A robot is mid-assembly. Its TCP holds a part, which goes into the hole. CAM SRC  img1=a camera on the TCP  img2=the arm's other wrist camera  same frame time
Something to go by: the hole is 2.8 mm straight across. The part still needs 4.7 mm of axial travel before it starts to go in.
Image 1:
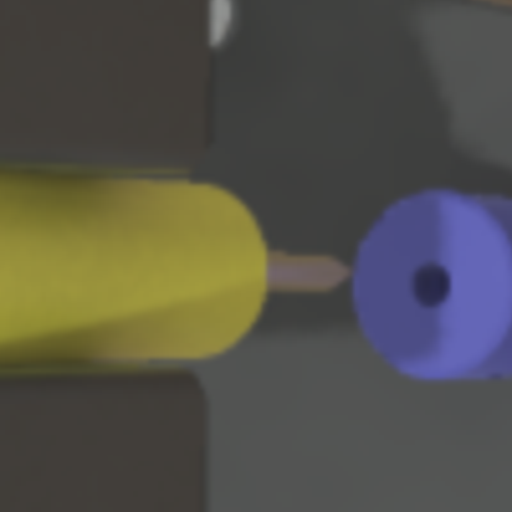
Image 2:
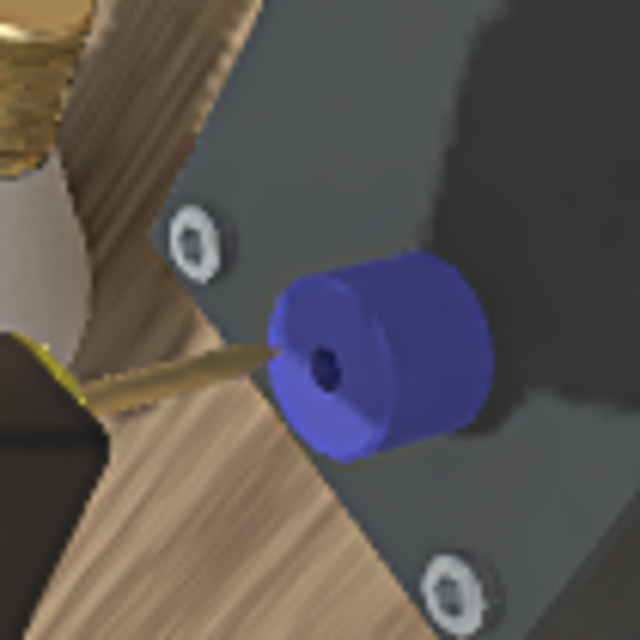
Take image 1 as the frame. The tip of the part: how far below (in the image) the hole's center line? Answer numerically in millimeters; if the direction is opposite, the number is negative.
-0.5

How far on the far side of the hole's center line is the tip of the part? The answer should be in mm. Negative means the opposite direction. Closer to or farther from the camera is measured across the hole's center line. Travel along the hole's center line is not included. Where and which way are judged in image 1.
3.0

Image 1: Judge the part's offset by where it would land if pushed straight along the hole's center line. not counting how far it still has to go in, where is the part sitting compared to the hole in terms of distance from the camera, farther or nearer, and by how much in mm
farther, 3.0 mm

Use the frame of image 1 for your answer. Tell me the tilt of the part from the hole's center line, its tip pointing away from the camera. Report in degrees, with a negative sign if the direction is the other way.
2
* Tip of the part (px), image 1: (349, 272)
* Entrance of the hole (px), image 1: (431, 284)
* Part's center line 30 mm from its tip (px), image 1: (55, 268)
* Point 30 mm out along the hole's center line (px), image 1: (146, 271)
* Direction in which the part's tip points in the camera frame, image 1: [0.50, 0.01, 0.86]
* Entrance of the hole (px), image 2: (325, 369)
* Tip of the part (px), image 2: (281, 350)
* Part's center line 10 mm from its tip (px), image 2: (140, 387)
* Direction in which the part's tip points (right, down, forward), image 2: [0.82, -0.23, 0.53]
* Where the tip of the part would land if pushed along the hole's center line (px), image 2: (343, 334)
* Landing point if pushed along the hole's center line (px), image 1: (388, 274)

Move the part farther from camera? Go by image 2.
Yes

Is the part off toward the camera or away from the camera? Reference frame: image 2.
toward the camera

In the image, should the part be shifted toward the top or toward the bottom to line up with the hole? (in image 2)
Toward the bottom

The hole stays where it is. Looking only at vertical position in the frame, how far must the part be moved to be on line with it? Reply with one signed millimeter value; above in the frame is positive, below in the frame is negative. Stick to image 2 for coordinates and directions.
-1.8 mm
